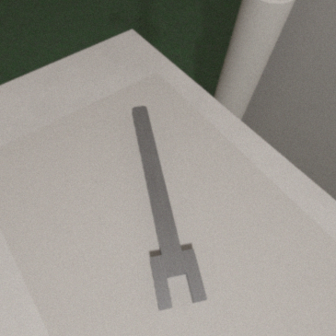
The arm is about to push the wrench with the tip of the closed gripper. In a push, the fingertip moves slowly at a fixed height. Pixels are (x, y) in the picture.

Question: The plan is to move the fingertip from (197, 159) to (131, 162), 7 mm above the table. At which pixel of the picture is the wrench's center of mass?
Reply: (158, 197)

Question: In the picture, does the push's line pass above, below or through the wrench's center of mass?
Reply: Above it

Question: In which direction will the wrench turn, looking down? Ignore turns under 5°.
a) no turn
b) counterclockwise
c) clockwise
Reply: b
